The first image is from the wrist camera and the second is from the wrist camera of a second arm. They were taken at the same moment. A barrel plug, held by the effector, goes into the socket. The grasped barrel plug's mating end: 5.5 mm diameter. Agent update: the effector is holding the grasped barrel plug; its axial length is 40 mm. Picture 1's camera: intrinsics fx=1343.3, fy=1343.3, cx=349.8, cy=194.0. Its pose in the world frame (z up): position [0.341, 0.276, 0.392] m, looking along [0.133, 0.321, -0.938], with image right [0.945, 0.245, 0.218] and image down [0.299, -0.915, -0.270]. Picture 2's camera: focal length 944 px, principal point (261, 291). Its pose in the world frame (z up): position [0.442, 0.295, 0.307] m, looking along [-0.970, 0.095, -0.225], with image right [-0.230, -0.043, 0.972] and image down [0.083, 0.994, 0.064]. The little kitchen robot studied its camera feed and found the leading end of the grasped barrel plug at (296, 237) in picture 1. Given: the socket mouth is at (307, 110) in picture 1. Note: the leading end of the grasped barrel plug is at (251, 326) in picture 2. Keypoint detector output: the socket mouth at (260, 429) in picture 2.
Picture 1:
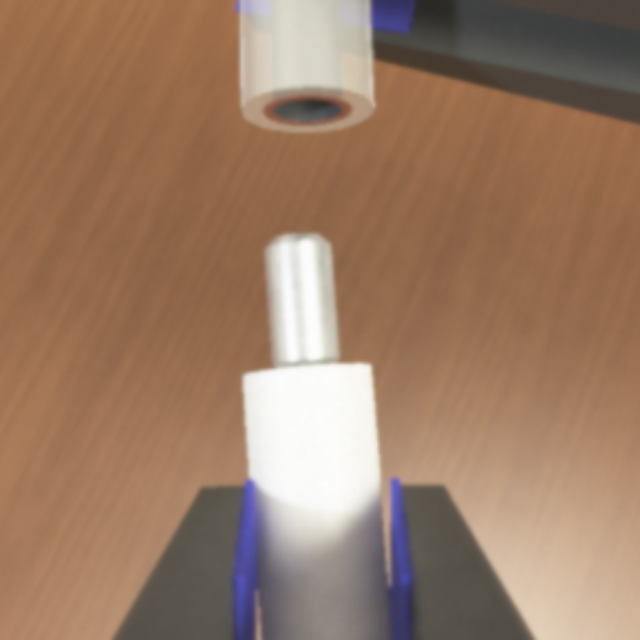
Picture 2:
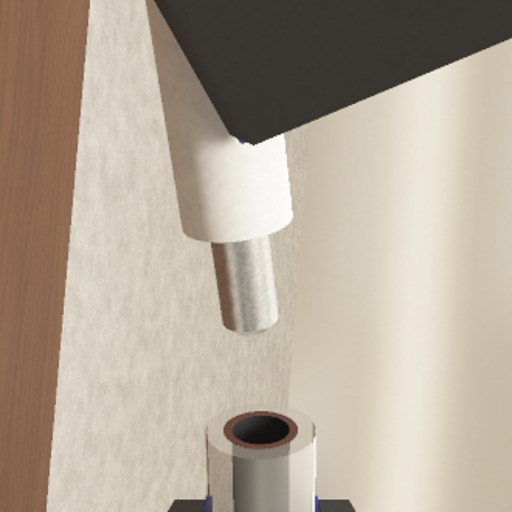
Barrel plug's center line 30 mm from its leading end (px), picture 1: (325, 613)
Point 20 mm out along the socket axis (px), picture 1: (314, 344)
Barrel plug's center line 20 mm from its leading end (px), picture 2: (224, 127)
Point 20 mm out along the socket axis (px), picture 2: (259, 241)
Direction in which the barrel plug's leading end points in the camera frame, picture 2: [0.12, 0.91, 0.41]
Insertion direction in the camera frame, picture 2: [0.01, 0.93, 0.37]
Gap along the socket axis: 10.8 mm
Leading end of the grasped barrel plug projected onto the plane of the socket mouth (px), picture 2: (252, 423)
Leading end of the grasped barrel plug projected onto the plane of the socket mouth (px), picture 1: (293, 114)

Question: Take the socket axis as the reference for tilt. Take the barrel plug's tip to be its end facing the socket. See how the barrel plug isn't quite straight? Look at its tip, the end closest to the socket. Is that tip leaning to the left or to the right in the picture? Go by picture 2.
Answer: Right

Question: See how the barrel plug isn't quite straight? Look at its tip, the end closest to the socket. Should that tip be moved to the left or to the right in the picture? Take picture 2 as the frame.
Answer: Left

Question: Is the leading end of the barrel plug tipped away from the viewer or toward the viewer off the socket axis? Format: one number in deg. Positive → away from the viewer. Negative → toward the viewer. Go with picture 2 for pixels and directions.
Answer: 2.6

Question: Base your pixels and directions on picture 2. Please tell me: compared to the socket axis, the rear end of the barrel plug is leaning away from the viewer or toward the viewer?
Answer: Toward

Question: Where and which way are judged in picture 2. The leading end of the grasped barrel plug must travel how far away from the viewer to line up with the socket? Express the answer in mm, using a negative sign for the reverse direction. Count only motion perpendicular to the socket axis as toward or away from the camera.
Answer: -1.2
